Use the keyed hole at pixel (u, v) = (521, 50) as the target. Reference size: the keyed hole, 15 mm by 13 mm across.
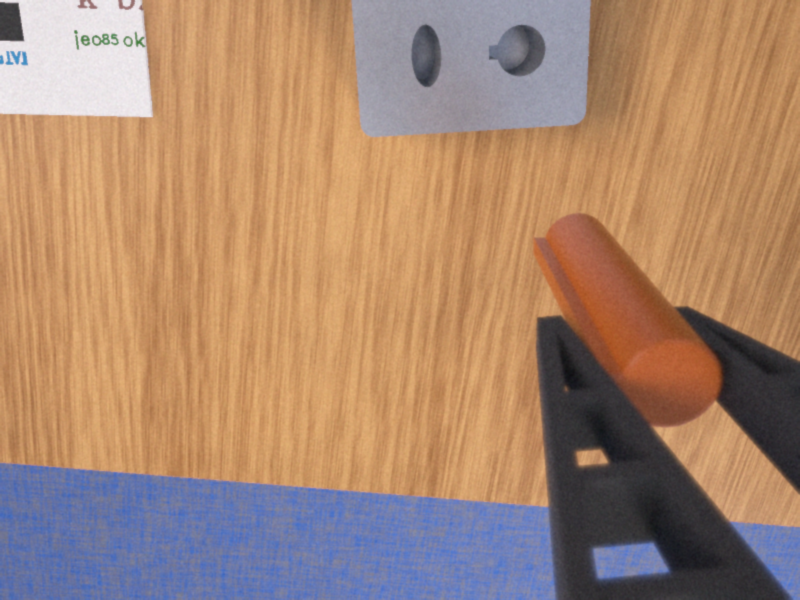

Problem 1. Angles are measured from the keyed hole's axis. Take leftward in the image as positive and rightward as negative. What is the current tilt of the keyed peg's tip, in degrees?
-3°

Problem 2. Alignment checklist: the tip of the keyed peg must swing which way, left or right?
left

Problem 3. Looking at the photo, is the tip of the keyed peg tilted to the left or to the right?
To the right.

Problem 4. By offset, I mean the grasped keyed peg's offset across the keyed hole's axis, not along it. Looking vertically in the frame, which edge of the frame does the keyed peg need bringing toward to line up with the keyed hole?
The top edge

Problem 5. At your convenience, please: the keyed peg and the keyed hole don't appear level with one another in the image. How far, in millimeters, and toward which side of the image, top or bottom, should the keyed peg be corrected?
Toward the top, 32.6 mm
